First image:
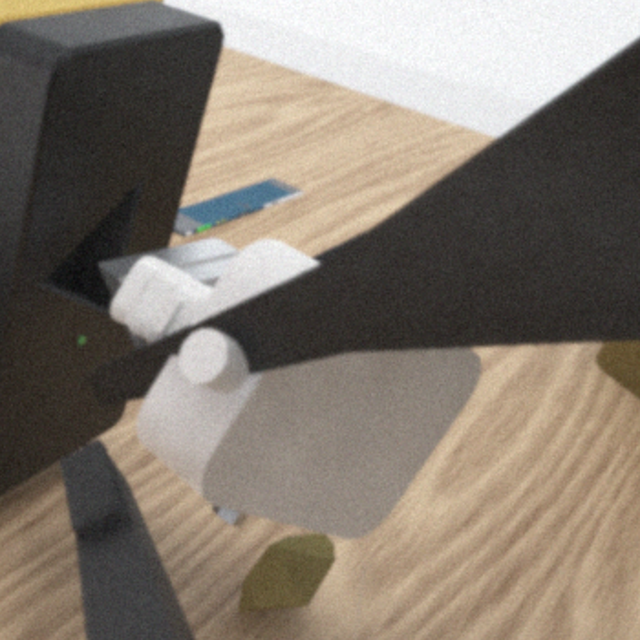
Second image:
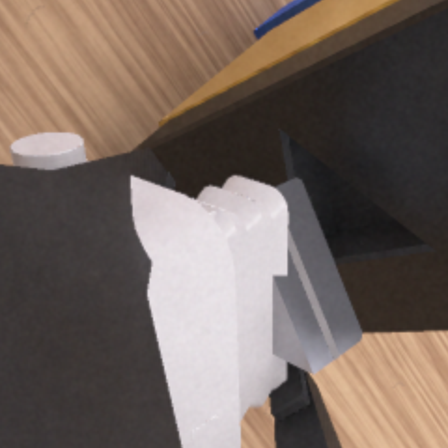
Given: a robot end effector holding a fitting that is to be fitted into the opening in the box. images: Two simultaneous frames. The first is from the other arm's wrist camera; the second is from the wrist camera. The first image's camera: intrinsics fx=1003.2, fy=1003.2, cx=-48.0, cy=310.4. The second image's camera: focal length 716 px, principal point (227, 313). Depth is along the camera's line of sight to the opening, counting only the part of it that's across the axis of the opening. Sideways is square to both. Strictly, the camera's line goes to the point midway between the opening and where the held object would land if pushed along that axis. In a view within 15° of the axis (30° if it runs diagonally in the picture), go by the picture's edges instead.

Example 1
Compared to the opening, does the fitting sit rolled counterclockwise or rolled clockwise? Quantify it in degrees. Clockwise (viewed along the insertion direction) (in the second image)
27 deg clockwise

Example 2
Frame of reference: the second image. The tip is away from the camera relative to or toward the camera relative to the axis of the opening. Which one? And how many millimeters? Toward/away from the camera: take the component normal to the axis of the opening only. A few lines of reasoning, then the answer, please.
The second image: tip at (299, 266), opening at (336, 219)
The first image: tip at (150, 287), opening at (99, 260)
Let g be the gap along the axis, d the offset away from the second image's camera, and s the offset to the right in the second image
s ≈ 0.8 mm
In the second image it looks 10.6 mm out along the axis: 0.78 g + 0.62 d = 10.6
In the first image it looks 0.1 mm across the axis (down is positive): 0.57 d - 0.82 s = 0.1
Solving: g = 12.5 mm, d = 1.3 mm
So: 1.3 mm away

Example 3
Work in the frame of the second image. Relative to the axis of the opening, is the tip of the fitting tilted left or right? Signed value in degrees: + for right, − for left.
14

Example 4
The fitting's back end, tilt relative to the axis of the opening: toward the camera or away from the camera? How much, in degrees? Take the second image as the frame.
11 deg toward

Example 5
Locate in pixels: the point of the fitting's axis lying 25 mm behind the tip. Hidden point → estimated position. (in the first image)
(233, 344)

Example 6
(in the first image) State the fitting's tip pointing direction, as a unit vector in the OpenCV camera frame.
[-0.48, -0.44, 0.76]

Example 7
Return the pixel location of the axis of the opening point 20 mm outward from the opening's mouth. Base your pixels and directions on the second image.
(275, 286)

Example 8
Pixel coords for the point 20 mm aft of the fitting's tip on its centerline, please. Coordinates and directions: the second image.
(223, 310)

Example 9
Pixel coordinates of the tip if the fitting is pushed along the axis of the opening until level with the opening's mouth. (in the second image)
(336, 225)

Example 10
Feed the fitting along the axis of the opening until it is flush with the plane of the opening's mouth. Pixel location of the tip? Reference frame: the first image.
(102, 262)

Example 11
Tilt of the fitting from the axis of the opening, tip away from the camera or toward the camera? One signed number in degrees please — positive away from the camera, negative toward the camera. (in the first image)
17

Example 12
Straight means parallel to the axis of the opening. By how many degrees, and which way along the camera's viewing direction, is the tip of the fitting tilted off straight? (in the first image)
17° away from the camera
